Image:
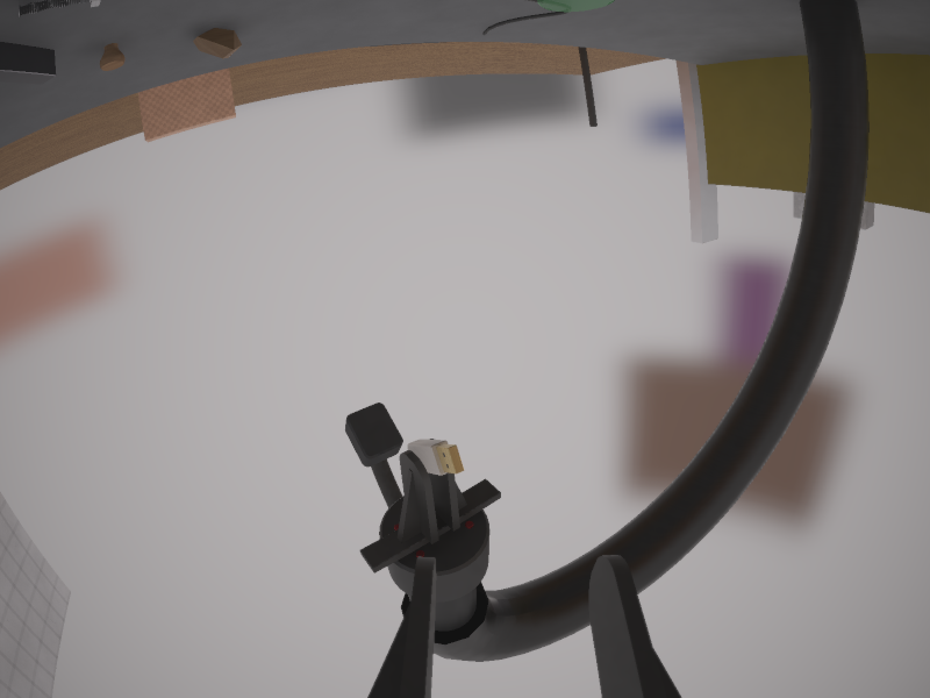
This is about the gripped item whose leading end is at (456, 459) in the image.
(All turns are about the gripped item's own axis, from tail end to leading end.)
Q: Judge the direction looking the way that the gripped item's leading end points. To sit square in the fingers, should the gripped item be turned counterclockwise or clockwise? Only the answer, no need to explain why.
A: Clockwise
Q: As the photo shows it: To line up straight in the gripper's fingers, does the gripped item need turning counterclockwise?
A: Yes
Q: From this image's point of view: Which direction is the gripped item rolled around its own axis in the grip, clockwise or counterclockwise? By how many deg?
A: Clockwise, 6 degrees
